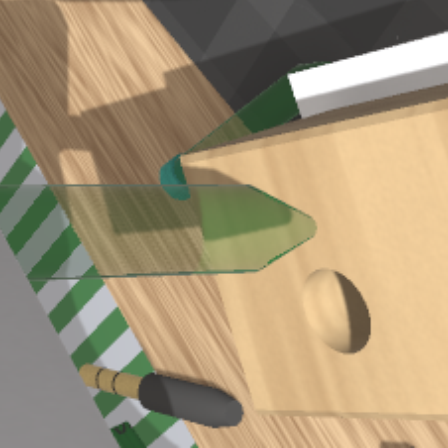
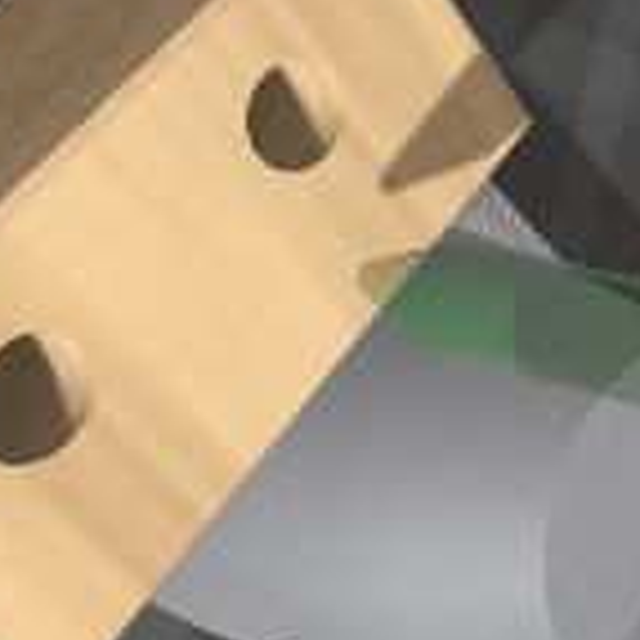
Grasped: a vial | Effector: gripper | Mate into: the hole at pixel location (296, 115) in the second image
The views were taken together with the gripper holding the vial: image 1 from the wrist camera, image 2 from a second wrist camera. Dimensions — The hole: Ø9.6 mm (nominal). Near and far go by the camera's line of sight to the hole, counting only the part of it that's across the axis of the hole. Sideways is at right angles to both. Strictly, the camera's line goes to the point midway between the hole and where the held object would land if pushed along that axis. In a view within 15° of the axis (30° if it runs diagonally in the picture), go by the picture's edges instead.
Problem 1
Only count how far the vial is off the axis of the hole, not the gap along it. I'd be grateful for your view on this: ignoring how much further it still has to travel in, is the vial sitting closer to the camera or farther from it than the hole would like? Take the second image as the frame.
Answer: farther
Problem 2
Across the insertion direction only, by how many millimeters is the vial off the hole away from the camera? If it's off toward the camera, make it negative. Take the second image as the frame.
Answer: +4.7 mm
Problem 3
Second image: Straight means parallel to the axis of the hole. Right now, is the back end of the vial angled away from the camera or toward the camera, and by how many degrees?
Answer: Away from the camera, 15 degrees
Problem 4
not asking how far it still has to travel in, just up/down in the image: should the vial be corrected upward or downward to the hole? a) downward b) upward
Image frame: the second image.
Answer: b
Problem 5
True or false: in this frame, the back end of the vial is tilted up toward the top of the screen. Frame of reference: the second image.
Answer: False
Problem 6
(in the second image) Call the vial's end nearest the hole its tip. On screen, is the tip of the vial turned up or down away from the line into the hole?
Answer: up
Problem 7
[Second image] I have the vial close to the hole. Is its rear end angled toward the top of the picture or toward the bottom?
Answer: Bottom
